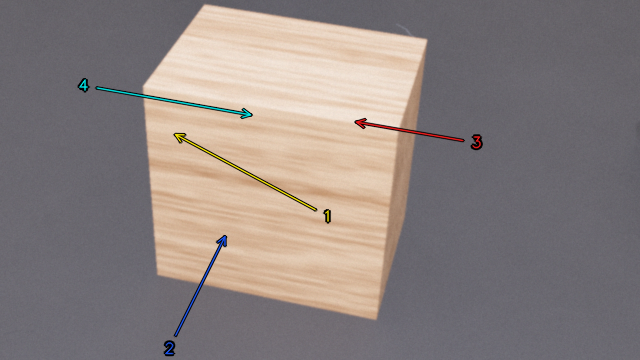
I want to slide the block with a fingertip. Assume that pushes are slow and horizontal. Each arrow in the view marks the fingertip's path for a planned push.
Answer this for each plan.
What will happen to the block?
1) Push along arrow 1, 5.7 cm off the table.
It slides, and turns clockwise by about 15° (seen from above).
